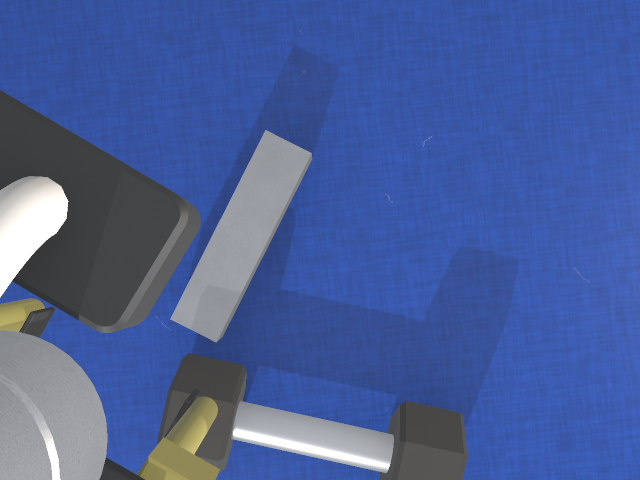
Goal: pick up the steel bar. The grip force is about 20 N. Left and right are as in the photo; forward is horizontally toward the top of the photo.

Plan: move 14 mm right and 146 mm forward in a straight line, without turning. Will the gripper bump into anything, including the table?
No
